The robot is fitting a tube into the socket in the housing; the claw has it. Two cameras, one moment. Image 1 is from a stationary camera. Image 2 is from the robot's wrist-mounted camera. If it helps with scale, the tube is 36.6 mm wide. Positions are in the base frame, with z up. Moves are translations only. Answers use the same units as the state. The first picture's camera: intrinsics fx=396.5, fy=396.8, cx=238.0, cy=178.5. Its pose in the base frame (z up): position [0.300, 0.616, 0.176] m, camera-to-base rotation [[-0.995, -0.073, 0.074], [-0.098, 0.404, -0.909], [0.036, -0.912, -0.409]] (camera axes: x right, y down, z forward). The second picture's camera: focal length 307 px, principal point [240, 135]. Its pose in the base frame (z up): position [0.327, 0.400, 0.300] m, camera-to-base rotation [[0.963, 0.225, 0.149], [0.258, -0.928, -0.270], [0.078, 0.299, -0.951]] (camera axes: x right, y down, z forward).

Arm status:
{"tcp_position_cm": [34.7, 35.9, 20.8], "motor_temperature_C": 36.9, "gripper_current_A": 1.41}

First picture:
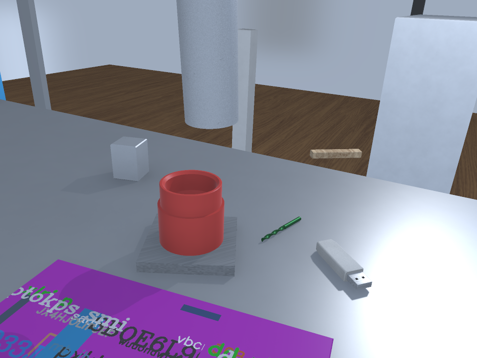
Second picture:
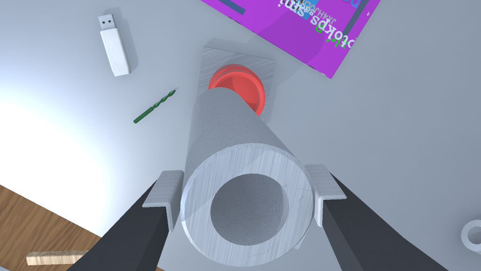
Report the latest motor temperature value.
36.9 C
